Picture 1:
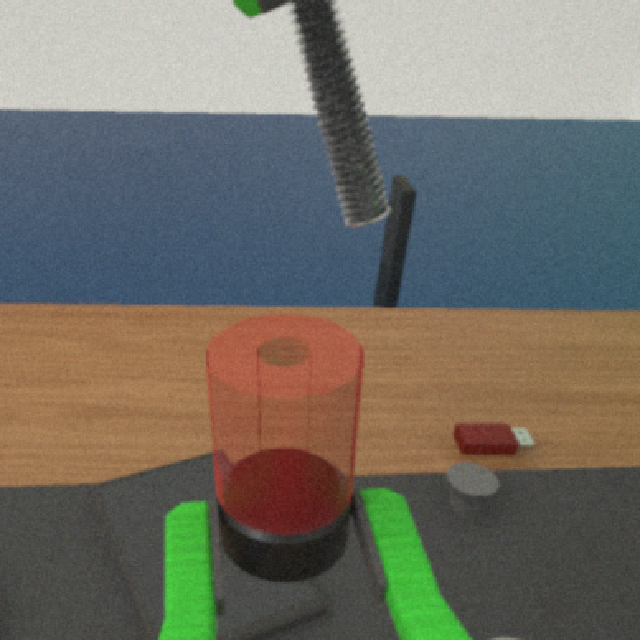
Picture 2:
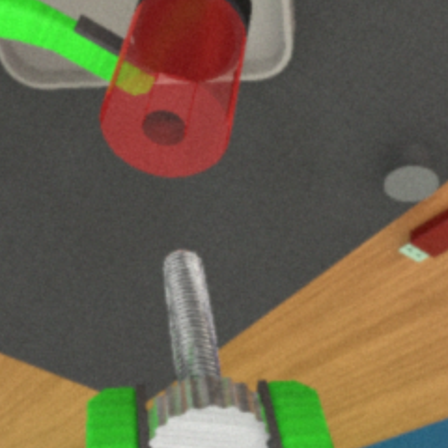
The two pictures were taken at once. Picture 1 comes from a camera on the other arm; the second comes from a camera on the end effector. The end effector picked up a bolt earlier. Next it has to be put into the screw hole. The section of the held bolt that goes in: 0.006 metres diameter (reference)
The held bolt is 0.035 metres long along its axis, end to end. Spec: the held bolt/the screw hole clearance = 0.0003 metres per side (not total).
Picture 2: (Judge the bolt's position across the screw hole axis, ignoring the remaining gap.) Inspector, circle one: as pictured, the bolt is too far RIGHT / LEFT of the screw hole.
Right
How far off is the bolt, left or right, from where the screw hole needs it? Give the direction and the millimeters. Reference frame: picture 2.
7.2 mm right
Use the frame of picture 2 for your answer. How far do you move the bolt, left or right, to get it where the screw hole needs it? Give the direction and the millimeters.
7.2 mm left
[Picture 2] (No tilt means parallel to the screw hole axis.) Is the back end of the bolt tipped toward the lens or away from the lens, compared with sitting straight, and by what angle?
Toward the lens, 14°
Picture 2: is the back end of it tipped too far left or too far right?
right
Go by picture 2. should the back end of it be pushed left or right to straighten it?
left
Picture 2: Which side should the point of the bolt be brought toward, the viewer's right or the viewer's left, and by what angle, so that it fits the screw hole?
The viewer's right, 12°
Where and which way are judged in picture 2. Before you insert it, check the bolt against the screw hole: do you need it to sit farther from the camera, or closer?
Closer
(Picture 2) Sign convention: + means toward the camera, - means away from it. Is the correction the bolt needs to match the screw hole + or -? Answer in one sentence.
The correction is +.
